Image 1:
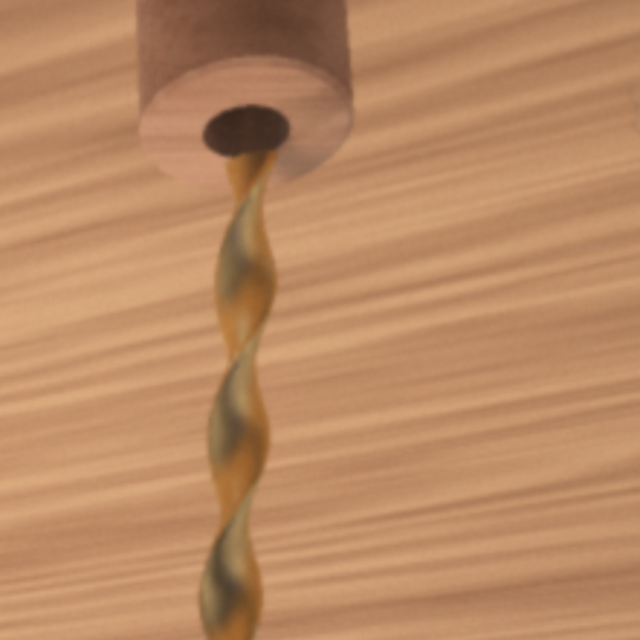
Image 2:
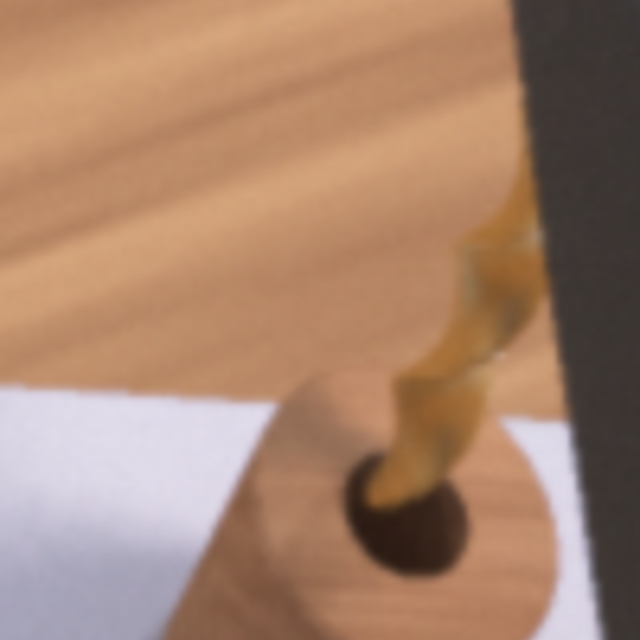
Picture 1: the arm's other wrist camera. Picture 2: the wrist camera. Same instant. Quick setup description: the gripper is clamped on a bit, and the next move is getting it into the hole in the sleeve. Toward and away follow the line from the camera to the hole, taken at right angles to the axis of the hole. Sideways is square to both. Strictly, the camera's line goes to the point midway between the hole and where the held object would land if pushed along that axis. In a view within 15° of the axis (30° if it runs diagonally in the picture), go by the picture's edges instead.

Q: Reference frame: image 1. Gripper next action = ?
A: Swing the bit's tail end 5° to the right and 9° nearer to the camera, pivoting on its leading end. Shift the bit 1 mm nearer to the camera. Then guide it straight in.
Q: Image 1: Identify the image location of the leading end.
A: (251, 159)
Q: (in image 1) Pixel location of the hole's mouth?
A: (246, 132)
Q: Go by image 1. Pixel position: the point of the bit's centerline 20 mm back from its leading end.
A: (238, 437)
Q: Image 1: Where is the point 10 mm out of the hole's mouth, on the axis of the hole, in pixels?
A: (252, 259)
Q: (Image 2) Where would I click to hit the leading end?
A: (399, 479)
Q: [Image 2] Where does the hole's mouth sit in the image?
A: (405, 514)
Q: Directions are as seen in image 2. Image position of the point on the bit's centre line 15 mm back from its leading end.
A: (481, 307)
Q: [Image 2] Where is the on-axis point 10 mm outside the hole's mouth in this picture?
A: (451, 437)
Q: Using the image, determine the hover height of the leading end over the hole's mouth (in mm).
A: 1
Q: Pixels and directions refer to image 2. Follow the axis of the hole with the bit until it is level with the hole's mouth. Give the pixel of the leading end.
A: (393, 490)
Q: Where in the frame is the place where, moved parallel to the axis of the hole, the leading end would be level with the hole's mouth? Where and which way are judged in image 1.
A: (250, 142)
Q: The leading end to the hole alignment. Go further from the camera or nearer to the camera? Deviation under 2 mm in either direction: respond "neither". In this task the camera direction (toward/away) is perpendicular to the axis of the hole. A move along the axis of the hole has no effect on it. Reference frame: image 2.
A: neither
